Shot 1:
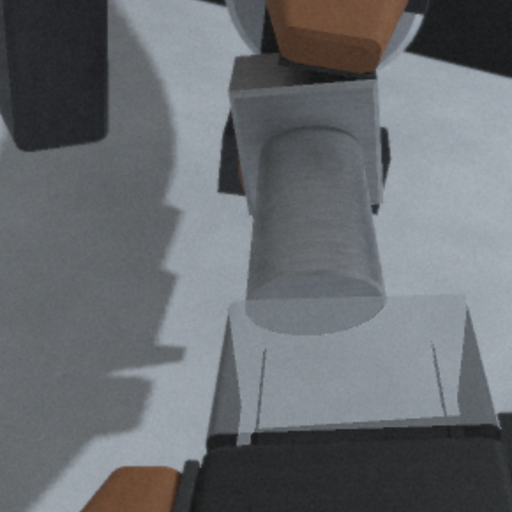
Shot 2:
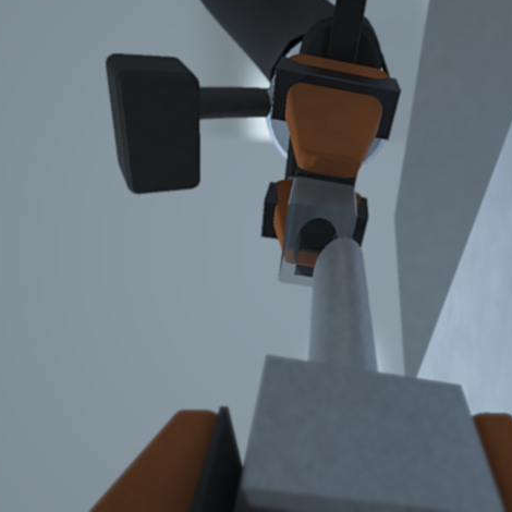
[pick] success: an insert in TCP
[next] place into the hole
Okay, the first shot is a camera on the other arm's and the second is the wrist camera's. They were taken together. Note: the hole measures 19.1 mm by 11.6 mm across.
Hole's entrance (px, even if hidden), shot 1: [349, 357]
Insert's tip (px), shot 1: [316, 306]
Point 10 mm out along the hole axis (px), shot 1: [346, 296]
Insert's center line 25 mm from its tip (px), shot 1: [312, 202]
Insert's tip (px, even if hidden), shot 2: [338, 271]
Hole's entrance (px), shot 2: [316, 249]
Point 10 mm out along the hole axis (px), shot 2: [314, 271]
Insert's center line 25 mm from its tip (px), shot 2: [340, 347]
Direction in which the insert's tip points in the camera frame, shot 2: [-0.02, -0.51, 0.86]
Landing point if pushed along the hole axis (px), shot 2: [338, 239]
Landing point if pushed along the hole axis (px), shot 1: [314, 391]

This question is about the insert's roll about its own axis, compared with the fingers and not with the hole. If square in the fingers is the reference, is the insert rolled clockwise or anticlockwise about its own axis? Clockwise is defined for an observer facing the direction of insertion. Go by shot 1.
Clockwise

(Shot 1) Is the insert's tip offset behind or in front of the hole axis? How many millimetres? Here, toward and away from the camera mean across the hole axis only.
Behind, 5.4 mm

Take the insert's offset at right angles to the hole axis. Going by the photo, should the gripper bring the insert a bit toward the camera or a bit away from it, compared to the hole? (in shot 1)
A bit toward the camera, 5.4 mm.

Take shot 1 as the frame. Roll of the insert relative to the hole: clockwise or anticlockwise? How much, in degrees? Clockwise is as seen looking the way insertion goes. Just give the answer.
Clockwise, 3 degrees

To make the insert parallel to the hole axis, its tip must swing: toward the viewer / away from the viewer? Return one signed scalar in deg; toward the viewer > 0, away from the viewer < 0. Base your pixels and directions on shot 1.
-1

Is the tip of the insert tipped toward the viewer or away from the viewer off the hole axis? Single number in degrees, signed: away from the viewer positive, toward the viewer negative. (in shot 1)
-1

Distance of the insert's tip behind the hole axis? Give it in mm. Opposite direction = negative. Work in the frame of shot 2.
-3.3

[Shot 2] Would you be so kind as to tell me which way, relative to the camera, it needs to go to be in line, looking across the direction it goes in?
Away from the camera

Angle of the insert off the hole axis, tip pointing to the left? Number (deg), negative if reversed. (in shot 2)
1

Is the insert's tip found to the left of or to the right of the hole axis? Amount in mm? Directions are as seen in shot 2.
Right, 5.7 mm

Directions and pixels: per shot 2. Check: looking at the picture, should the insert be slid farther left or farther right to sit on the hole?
Farther left
